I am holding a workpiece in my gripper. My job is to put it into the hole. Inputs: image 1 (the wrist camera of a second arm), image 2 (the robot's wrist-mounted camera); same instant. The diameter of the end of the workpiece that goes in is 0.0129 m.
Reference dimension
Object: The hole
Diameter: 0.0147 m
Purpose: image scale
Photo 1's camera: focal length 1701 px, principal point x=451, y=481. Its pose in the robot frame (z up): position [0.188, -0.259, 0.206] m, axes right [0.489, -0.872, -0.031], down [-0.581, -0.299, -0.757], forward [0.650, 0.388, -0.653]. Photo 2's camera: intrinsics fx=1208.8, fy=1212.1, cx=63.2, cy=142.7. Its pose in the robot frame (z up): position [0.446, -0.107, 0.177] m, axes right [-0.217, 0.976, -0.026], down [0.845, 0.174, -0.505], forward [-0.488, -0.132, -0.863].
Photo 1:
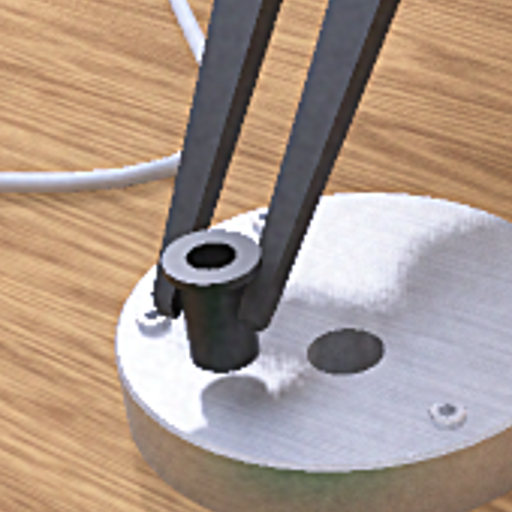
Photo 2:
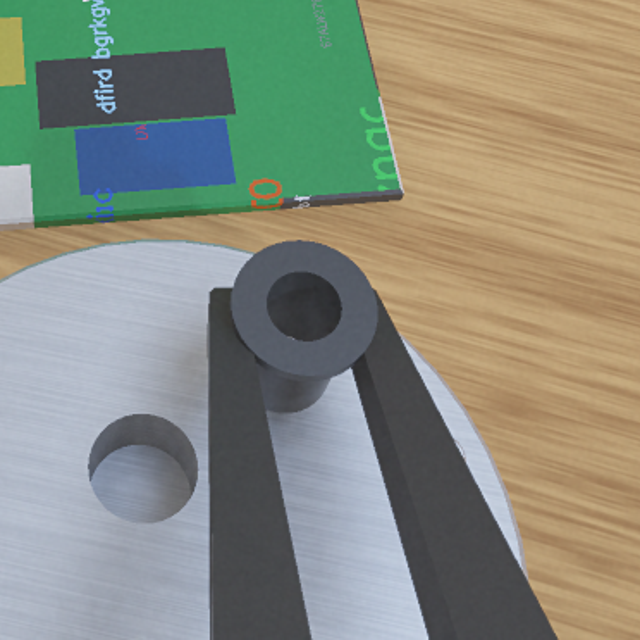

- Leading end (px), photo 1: x=225, y=352
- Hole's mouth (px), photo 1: x=345, y=351
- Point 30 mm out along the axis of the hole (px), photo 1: x=333, y=214
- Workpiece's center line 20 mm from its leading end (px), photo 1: x=211, y=260
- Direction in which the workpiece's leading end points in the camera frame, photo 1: [0.03, 0.76, 0.65]
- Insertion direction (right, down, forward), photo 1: [0.03, 0.76, 0.65]
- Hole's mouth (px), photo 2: x=143, y=467
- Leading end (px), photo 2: x=281, y=366
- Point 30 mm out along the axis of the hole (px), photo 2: x=151, y=393
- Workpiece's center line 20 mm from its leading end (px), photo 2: x=303, y=308
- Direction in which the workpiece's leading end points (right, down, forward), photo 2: [0.03, 0.50, 0.86]
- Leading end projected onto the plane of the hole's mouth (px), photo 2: x=276, y=379
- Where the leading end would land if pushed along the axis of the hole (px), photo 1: x=228, y=373
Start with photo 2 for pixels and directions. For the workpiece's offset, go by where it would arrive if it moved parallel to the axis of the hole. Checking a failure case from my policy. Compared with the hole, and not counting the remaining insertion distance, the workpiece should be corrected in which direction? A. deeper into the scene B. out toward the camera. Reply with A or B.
B
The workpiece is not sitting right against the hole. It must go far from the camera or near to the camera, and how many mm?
Near to the camera, by 17 mm.
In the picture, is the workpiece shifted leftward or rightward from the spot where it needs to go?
It's shifted rightward.
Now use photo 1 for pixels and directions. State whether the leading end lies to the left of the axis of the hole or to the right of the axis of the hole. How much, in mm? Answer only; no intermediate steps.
Left, 22 mm
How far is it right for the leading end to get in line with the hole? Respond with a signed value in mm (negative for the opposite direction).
22
